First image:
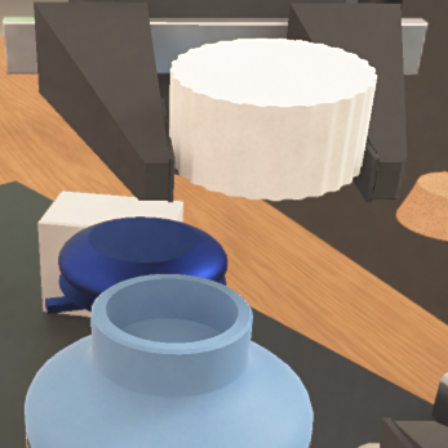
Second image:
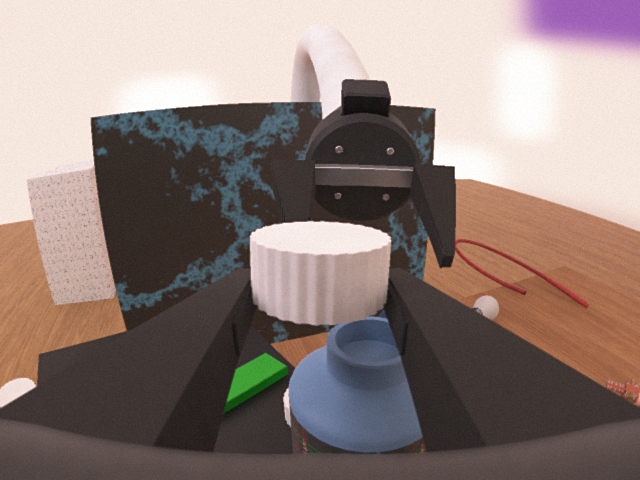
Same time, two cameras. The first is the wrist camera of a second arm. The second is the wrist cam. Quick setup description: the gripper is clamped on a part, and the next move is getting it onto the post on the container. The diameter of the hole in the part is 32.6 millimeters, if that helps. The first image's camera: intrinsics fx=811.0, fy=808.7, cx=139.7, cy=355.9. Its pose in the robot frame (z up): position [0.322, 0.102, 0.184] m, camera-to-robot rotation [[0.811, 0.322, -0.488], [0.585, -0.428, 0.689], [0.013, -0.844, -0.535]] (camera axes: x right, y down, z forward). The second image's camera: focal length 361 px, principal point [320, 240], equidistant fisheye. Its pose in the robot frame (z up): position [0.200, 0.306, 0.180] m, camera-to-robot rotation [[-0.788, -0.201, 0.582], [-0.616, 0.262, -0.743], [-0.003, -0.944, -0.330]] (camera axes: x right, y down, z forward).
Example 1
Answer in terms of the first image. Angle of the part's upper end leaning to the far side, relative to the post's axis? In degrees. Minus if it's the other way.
-6

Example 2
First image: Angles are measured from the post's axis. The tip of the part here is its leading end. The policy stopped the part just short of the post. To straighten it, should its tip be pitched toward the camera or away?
Its tip should be pitched toward the camera.

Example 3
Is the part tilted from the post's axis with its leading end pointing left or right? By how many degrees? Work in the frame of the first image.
Right, 1°

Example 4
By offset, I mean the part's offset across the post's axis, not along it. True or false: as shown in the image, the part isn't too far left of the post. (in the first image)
True

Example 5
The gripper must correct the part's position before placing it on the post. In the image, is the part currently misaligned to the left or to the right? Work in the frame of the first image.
To the right

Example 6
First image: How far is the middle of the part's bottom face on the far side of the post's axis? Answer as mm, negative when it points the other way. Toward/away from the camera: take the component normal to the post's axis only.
17

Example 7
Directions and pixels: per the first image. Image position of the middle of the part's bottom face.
[264, 156]

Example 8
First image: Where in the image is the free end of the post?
[171, 308]

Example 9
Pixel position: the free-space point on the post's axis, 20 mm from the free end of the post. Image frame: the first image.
[175, 210]

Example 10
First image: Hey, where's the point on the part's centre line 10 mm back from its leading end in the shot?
[269, 105]

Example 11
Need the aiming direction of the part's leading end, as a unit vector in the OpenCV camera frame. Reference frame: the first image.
[0.01, 0.79, 0.61]

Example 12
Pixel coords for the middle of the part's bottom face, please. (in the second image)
[319, 294]

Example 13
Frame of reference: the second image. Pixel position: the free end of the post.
[371, 338]

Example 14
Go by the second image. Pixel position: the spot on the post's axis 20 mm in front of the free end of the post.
[375, 286]

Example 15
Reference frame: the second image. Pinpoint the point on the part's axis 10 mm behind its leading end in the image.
[320, 259]

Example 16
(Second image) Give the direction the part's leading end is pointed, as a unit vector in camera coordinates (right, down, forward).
[-0.02, 0.97, 0.24]

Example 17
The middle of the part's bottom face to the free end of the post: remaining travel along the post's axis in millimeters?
25 mm

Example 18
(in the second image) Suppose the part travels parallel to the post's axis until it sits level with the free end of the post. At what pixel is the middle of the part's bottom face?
[319, 366]

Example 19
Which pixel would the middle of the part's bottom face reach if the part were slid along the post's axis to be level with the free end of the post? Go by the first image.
[252, 274]
